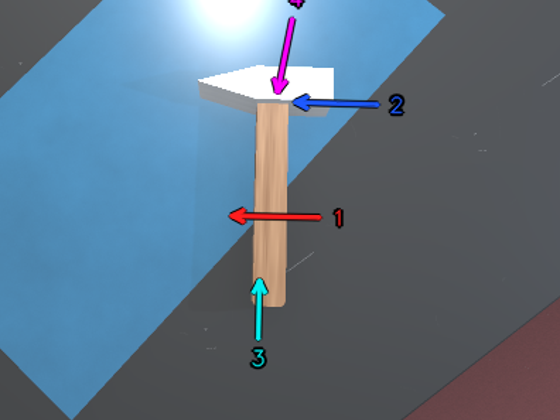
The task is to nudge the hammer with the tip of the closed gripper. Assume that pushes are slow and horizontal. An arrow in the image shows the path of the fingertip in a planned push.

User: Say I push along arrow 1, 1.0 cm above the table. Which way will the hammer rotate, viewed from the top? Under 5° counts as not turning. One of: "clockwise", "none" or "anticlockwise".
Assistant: clockwise
